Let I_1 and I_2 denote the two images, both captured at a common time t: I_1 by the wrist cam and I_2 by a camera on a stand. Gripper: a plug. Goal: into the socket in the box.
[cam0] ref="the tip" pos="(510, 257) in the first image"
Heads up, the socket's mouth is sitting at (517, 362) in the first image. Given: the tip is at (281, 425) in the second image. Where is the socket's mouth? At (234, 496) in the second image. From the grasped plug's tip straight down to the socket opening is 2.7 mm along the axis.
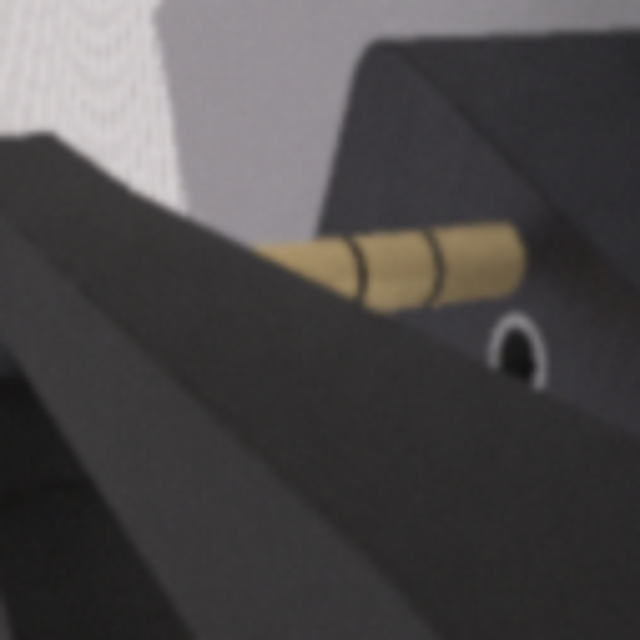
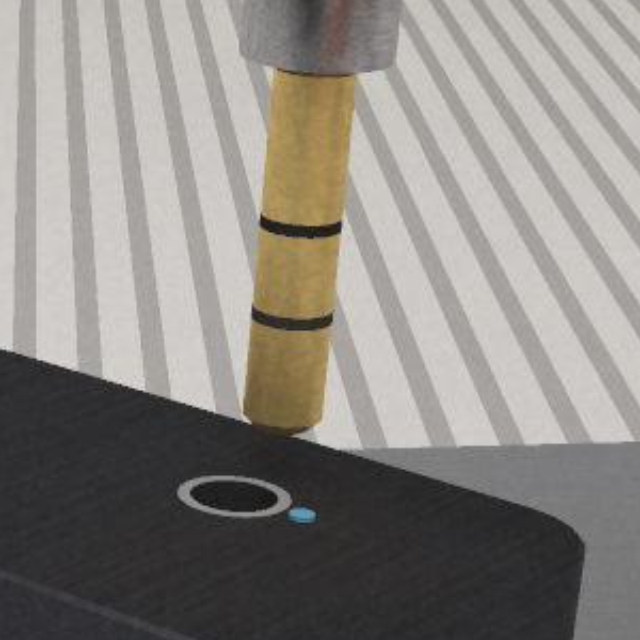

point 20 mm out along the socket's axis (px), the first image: (326, 389)
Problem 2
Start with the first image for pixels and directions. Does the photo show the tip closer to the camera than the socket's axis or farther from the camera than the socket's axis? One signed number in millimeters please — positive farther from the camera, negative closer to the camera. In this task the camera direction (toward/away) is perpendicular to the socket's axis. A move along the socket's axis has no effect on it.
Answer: -4.4
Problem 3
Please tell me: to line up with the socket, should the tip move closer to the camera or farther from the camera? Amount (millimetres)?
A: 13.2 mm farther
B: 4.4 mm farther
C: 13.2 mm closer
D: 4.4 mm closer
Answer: B
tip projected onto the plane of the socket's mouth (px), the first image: (534, 254)
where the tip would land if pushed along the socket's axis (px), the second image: (278, 456)
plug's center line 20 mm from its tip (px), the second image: (304, 183)
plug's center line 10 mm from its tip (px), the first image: (415, 268)
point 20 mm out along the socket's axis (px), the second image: (256, 248)
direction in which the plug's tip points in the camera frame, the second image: [-0.03, 0.92, 0.38]
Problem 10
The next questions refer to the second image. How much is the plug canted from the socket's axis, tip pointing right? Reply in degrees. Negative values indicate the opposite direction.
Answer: 0.0
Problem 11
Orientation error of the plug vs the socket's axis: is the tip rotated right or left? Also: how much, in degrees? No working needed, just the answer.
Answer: 0.0°
